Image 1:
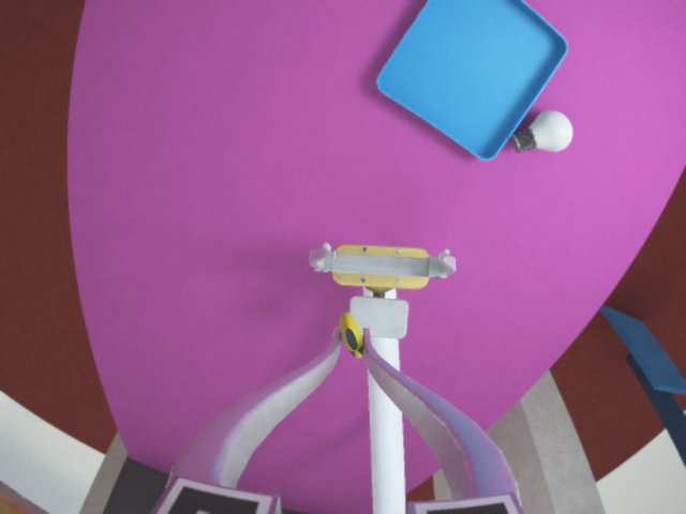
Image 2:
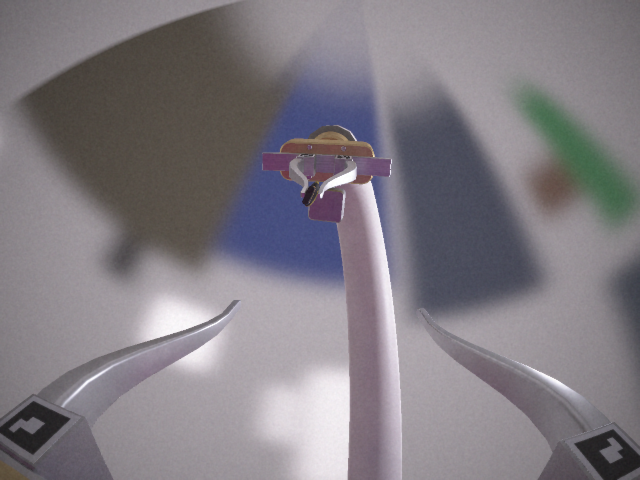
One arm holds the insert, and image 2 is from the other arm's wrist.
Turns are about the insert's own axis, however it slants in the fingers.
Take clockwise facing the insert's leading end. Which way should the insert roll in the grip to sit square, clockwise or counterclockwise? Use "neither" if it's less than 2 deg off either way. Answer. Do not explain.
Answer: counterclockwise

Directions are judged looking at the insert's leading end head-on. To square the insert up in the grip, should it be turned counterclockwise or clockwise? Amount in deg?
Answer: counterclockwise, 22 deg

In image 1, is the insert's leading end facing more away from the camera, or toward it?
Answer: away

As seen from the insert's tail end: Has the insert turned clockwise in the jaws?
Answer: no
